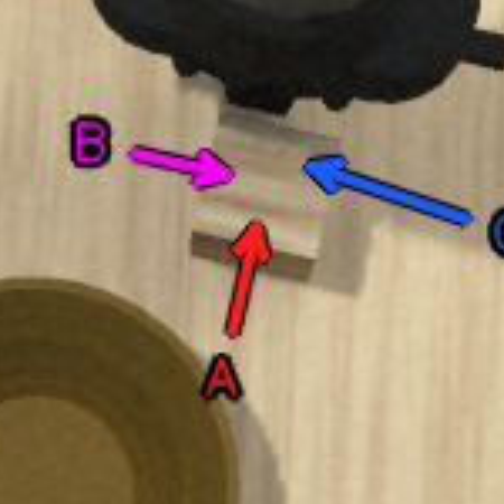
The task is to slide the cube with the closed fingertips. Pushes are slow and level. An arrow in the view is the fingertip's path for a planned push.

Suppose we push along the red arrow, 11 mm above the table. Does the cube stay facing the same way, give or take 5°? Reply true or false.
true
